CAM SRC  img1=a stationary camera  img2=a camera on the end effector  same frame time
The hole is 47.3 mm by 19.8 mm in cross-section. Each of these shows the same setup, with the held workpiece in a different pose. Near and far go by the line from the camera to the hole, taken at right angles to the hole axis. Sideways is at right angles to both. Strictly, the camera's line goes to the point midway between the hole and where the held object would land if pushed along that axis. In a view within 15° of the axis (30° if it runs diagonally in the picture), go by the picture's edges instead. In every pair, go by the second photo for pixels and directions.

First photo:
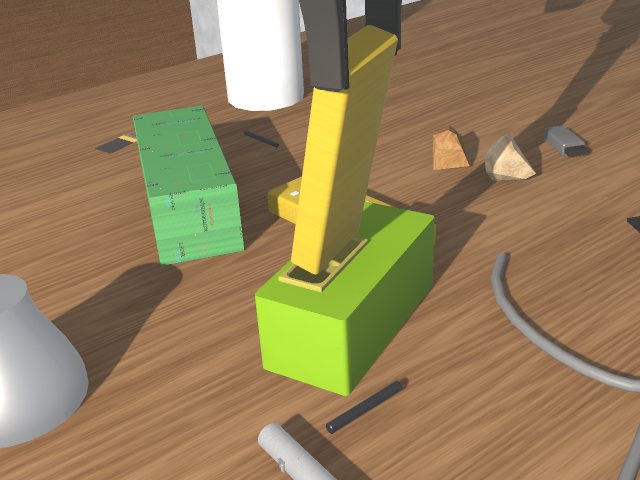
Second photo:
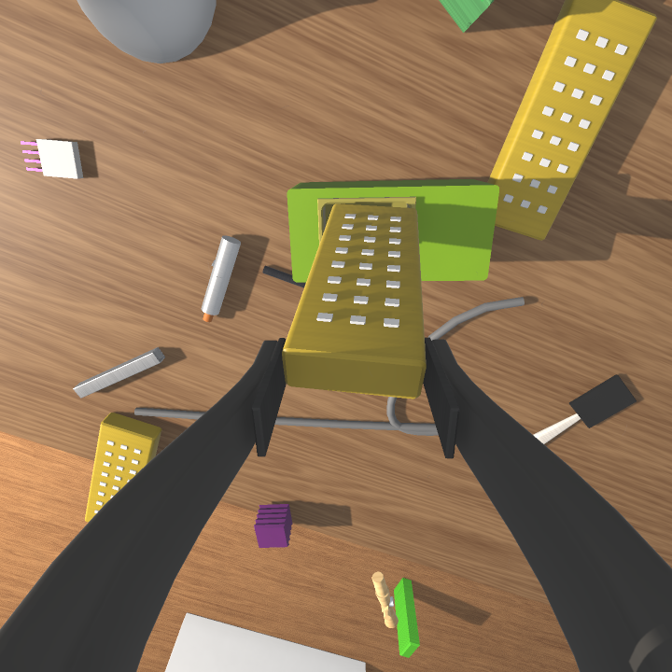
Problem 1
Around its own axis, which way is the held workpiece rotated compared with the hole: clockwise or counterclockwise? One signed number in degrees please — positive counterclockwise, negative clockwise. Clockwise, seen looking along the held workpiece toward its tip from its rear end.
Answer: -3

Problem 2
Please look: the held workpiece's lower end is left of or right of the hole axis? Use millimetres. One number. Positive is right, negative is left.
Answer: 3.8

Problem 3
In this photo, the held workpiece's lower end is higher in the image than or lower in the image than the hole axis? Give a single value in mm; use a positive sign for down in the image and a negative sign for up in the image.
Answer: -1.7

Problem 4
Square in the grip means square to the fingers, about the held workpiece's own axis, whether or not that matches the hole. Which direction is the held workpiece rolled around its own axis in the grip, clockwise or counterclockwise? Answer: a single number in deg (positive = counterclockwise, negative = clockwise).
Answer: -2

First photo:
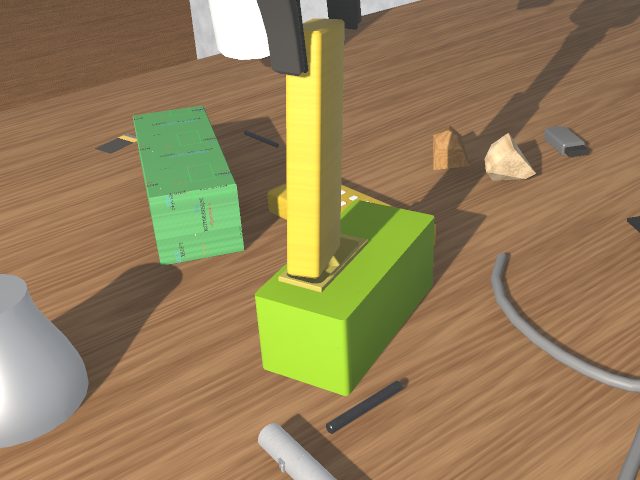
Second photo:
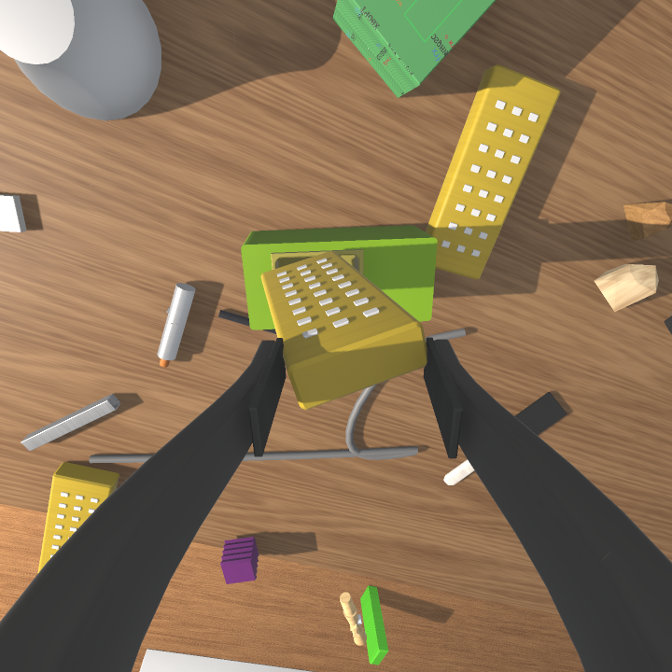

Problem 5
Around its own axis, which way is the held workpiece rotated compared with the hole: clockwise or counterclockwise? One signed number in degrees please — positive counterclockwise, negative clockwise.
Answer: 14

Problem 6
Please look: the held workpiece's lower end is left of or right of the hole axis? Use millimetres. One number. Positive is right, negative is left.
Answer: -9.6

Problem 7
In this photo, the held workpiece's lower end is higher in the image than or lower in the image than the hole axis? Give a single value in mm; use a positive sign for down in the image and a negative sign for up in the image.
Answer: -0.2

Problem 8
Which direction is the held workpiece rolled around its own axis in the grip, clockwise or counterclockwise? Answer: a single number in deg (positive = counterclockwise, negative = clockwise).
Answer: 14

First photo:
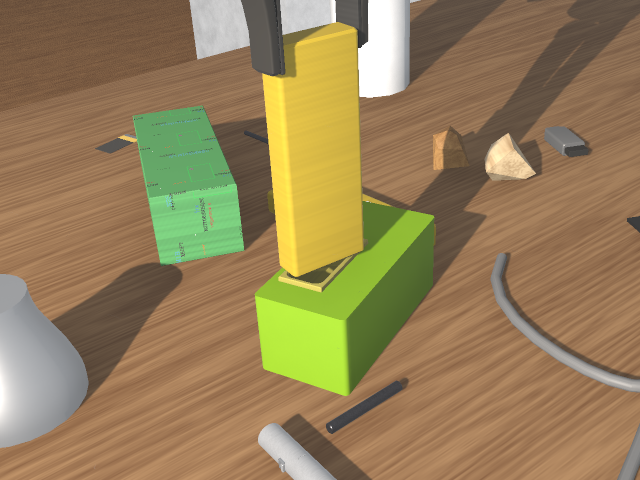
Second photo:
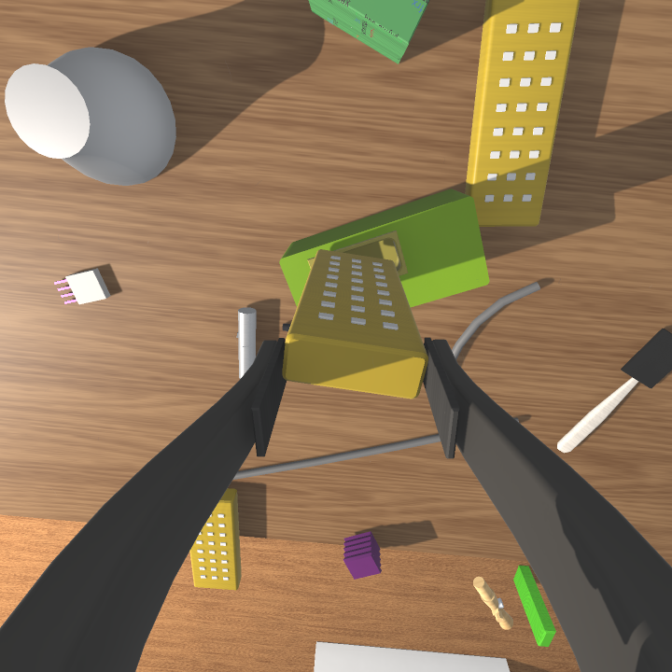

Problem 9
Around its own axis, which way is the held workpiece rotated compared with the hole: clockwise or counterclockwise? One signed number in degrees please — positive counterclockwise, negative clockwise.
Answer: -27

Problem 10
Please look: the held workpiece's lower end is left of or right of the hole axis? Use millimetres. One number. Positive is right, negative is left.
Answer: -2.3

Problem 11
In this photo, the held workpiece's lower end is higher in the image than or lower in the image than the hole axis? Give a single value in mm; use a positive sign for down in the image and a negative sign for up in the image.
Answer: 0.9

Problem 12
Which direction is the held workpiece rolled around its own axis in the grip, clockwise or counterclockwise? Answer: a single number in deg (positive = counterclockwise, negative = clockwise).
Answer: -10

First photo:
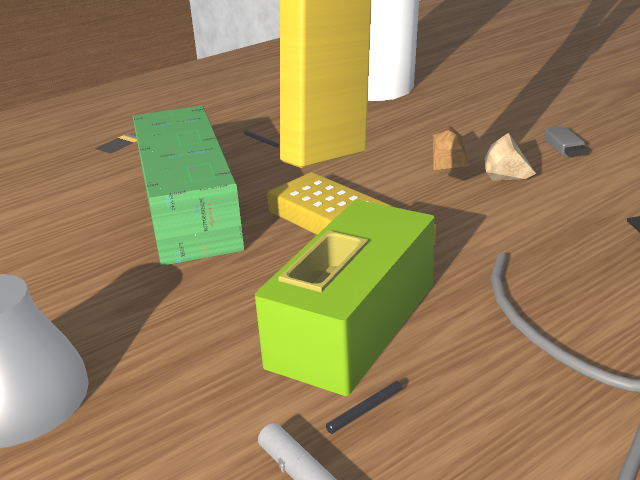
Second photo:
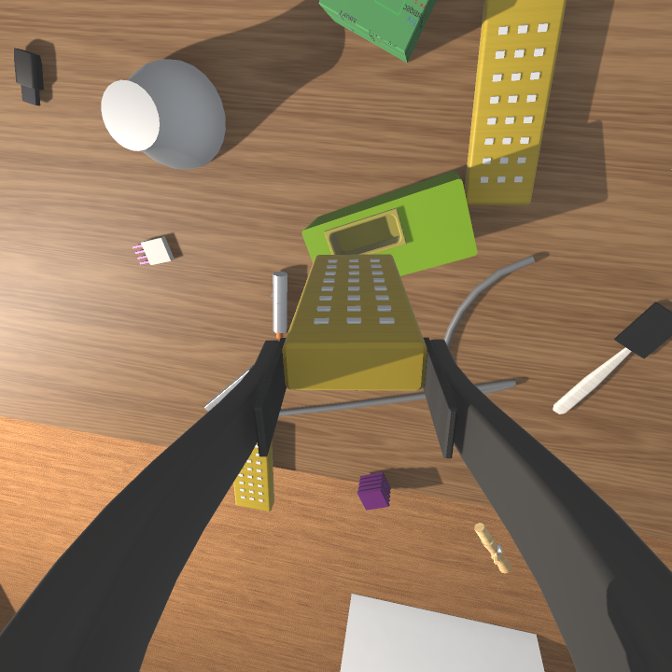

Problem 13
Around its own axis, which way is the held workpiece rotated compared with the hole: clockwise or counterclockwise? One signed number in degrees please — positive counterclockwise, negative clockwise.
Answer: -18

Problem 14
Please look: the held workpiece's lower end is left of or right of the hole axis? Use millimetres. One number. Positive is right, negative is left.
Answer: 1.9

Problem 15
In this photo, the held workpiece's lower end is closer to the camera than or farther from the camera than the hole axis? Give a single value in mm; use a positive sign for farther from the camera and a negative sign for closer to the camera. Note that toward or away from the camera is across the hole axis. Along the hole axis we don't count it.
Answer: 2.3

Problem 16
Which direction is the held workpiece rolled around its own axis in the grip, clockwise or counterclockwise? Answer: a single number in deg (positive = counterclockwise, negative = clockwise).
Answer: 0

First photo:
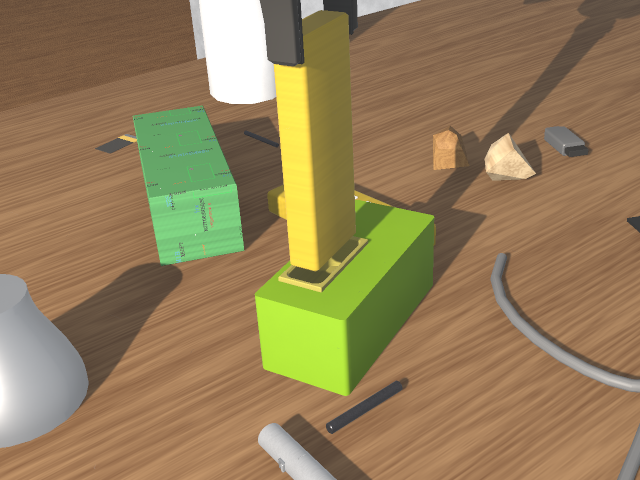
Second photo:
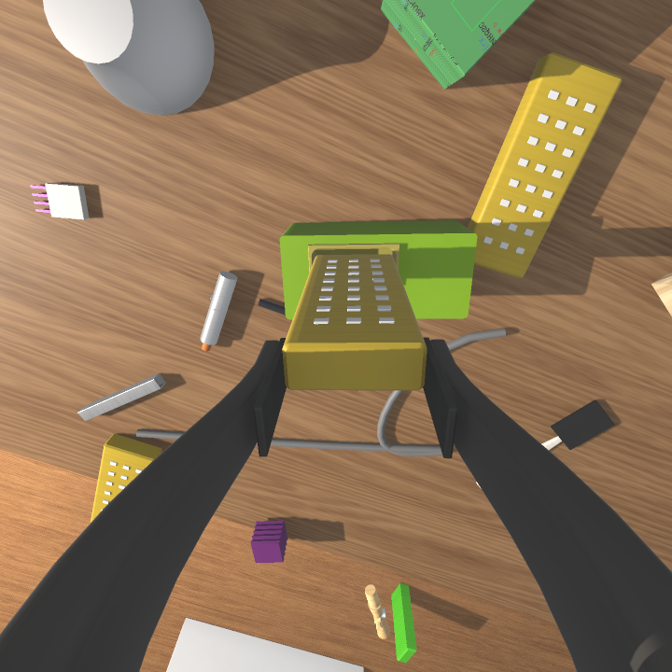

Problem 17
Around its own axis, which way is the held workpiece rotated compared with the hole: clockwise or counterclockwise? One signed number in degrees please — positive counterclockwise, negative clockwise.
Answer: 0

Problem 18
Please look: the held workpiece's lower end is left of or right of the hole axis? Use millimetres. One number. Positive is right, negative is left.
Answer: 0.0

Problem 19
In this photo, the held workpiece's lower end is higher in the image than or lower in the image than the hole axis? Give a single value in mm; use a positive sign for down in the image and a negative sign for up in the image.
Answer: 0.0

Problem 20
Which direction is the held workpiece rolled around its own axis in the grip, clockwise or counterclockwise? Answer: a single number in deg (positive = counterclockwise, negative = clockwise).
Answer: 0
